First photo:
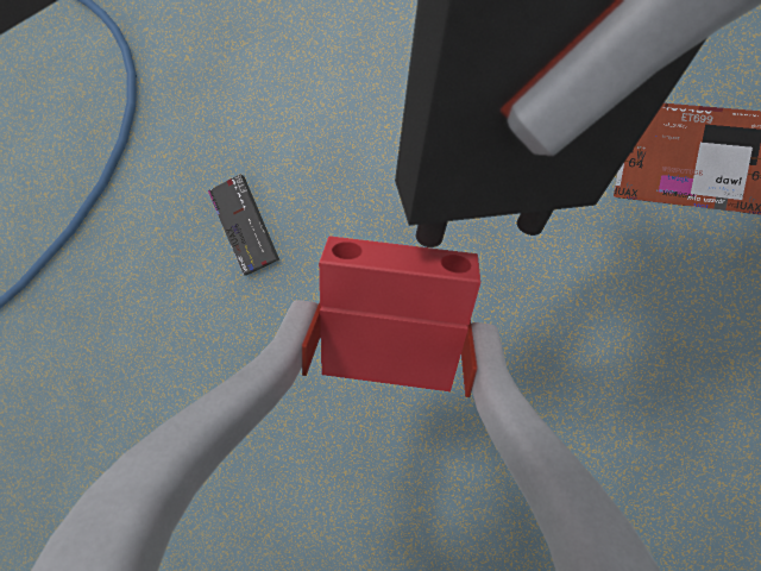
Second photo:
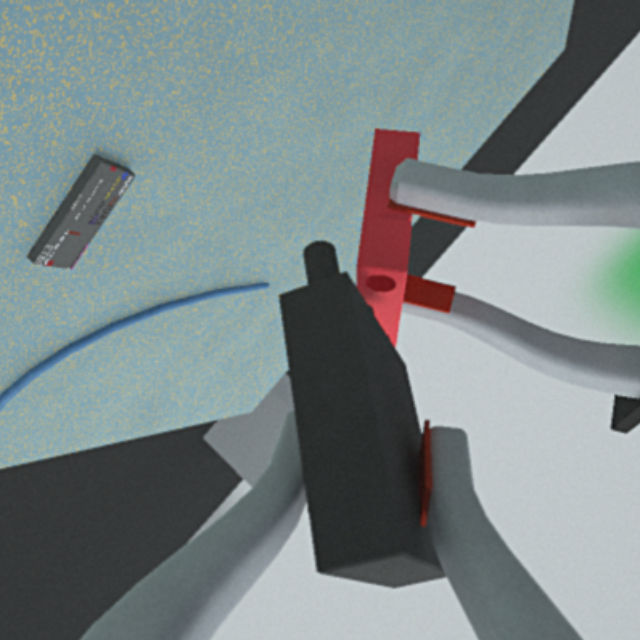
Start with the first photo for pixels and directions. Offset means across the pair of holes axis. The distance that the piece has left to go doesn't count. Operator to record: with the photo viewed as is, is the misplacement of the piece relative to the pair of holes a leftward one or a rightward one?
Rightward

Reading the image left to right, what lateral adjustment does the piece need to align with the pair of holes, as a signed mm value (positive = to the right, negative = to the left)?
-17.5 mm

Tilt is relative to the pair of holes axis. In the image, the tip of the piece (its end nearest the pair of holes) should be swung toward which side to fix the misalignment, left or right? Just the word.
right

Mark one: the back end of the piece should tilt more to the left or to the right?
left

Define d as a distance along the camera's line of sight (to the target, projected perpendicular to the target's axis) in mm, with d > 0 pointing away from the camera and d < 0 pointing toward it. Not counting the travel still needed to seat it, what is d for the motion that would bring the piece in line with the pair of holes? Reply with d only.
-10.3

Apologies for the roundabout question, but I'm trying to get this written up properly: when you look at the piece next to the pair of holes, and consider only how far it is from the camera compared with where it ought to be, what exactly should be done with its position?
Move it closer to the camera

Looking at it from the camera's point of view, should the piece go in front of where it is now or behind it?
front

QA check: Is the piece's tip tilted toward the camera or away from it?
The tip is tilted 16° away from the camera.

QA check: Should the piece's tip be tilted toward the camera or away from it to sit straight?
The tip should be tilted 16° toward the camera.

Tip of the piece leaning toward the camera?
No

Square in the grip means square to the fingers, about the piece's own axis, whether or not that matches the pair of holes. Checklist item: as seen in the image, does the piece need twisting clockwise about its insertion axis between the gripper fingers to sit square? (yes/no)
Yes

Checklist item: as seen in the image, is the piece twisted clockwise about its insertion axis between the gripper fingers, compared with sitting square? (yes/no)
No

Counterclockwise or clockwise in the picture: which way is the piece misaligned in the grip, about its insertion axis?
counterclockwise

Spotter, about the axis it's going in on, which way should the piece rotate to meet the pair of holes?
Clockwise

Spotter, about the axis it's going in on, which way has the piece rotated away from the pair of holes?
Counterclockwise
